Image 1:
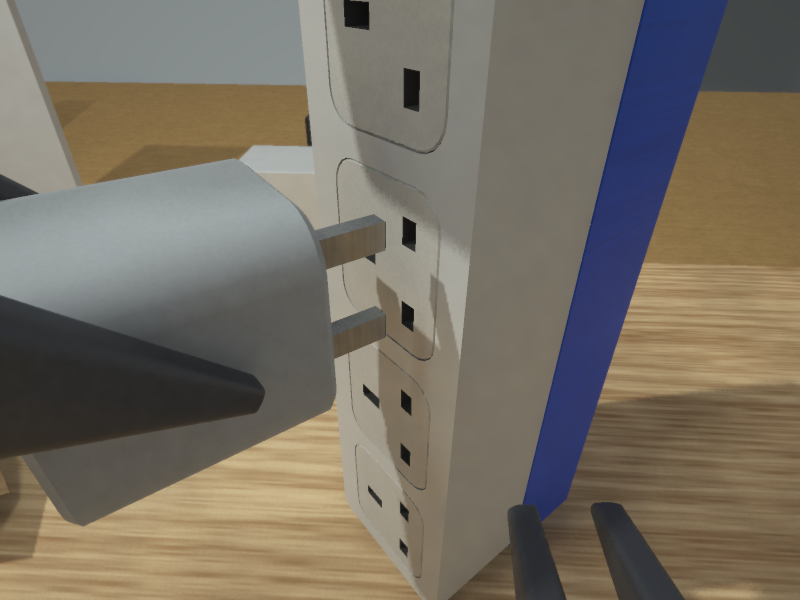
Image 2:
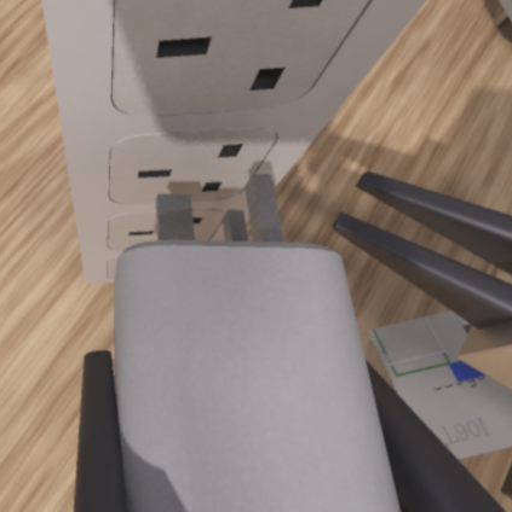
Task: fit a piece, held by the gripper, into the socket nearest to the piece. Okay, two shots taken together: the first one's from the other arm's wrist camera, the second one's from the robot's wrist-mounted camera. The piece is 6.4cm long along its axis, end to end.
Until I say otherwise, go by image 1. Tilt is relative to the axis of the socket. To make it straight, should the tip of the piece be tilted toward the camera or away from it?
The tip should be tilted 3° away from the camera.
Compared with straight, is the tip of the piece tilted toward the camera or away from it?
The tip is tilted 3° toward the camera.
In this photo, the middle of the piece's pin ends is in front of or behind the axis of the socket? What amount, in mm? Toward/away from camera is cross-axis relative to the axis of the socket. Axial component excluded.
In front, 5.2 mm
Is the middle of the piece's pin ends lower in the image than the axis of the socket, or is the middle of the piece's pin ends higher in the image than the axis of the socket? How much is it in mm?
Higher, 2.3 mm
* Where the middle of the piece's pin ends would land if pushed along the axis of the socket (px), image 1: (390, 248)
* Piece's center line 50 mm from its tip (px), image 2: (228, 433)
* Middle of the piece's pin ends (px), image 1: (358, 260)
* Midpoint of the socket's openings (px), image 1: (383, 261)
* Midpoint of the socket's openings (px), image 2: (183, 172)
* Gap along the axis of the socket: 9.0 mm
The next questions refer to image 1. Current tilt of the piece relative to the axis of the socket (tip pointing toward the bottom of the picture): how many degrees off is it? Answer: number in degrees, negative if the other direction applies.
2
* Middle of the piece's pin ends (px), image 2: (203, 196)
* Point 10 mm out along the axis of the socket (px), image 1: (348, 274)
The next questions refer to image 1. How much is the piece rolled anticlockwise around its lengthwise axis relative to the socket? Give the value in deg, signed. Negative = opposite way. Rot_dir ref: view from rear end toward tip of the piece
-1
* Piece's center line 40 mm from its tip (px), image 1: (171, 320)
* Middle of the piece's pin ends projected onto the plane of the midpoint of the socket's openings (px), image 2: (198, 163)
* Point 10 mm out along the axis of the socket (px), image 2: (189, 208)
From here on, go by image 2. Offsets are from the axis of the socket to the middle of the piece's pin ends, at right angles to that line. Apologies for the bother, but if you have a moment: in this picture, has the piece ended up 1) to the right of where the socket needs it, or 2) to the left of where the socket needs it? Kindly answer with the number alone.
1
